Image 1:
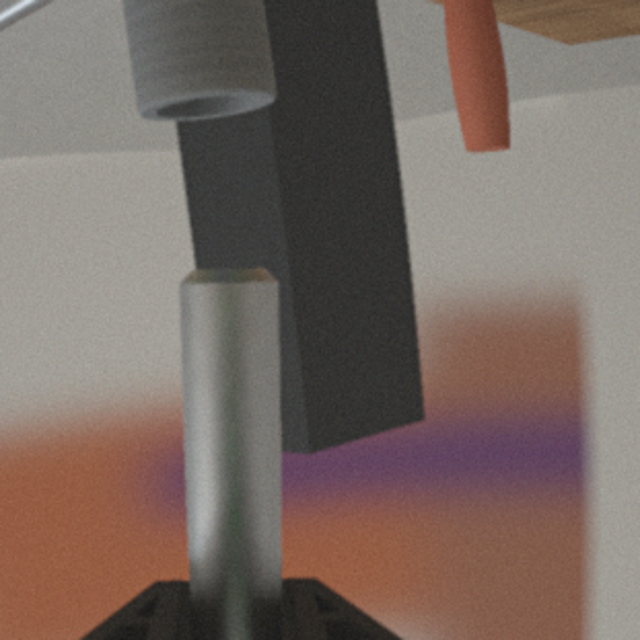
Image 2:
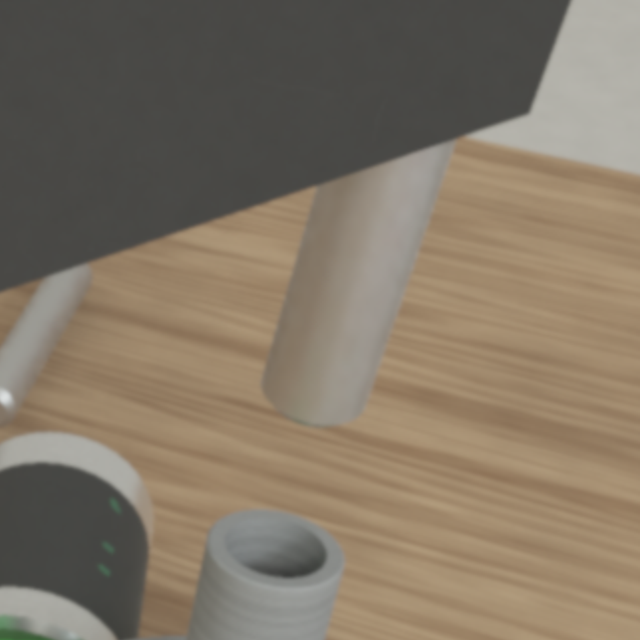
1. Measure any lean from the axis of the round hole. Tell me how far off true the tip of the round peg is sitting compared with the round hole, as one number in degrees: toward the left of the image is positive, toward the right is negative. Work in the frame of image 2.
3.5°
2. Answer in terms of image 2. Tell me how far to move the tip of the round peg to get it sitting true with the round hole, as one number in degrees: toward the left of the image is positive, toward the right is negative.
-3.5°
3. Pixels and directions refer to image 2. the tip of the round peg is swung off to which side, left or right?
left
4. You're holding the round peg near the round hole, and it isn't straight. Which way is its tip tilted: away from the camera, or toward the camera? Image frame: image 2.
away
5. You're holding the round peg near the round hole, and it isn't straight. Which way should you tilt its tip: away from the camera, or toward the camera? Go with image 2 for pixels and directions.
toward
